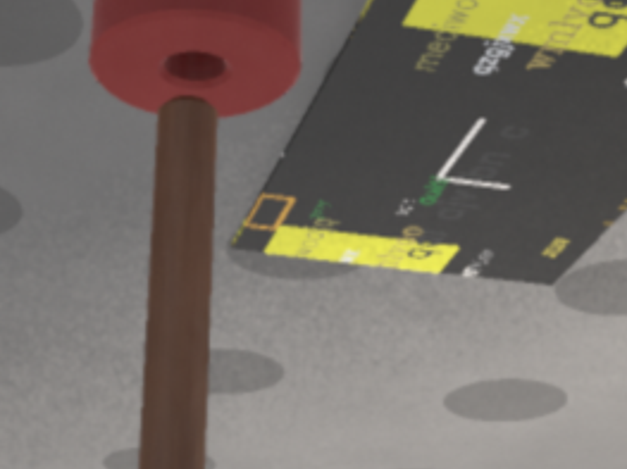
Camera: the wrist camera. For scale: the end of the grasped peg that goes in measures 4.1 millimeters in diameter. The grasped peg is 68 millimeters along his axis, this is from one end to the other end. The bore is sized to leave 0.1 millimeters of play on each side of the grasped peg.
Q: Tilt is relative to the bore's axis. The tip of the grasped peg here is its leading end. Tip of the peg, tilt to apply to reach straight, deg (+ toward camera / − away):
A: -4.4°
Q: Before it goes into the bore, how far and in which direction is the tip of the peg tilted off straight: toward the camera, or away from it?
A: 4.4° toward the camera
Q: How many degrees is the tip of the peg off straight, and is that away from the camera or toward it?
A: 4.4°, toward the camera
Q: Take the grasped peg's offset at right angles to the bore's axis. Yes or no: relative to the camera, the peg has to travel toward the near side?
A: No
